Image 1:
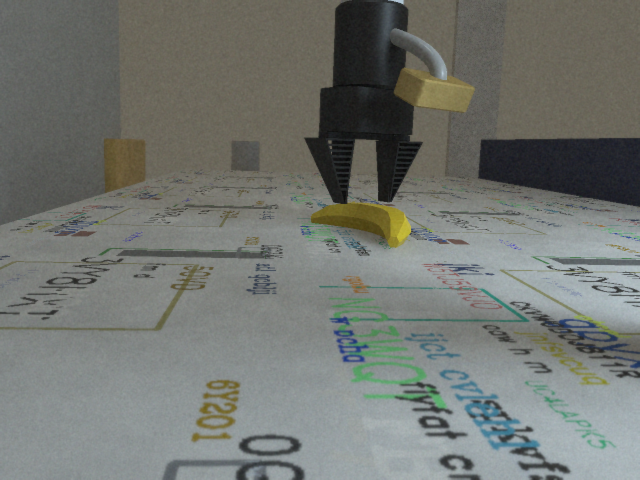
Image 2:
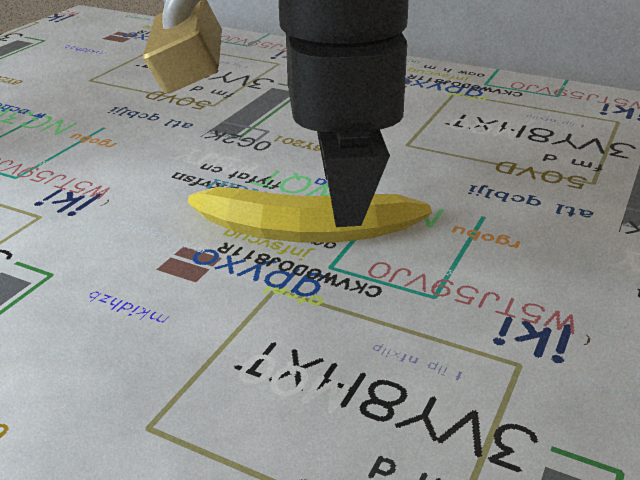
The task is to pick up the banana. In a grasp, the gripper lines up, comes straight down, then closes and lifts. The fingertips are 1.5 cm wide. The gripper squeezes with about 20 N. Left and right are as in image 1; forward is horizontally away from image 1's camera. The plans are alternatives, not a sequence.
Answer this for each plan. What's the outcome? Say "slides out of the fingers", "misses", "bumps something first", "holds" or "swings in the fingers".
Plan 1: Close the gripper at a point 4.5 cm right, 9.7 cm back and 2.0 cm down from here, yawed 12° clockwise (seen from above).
bumps something first
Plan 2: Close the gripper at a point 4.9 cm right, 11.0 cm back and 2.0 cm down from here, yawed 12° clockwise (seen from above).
misses
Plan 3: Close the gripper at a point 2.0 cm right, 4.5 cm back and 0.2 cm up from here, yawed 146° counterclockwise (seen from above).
misses
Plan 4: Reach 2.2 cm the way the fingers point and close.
holds
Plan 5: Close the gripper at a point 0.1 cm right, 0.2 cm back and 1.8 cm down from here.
holds
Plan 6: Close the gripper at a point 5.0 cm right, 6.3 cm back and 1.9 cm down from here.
bumps something first
